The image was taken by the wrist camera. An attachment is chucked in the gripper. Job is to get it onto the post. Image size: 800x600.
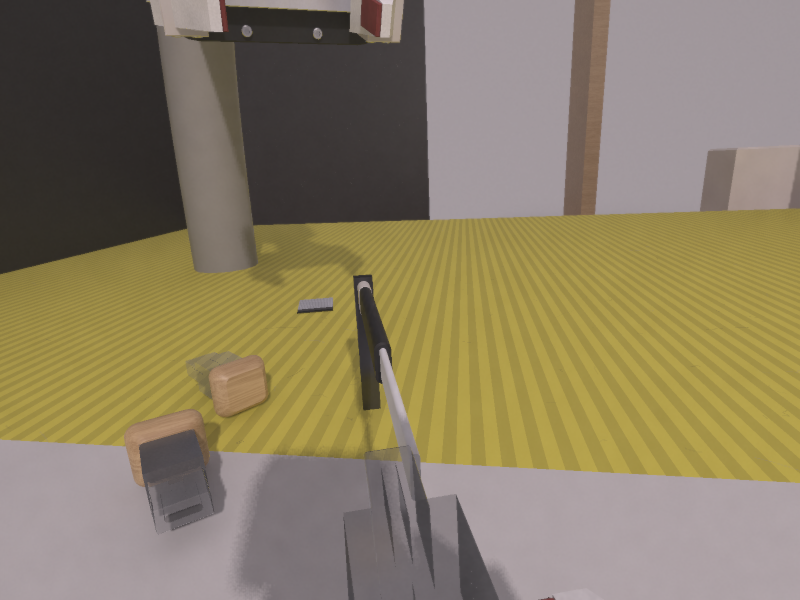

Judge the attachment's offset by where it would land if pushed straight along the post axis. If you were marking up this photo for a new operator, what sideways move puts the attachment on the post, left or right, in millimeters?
Right, 5 mm
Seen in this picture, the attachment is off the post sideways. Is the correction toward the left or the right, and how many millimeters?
Toward the right, 5 mm
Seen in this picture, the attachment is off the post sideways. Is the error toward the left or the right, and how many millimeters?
Toward the left, 5 mm
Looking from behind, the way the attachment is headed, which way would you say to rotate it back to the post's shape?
Clockwise.
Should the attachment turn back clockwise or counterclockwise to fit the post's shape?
clockwise
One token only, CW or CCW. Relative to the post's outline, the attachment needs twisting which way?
CW
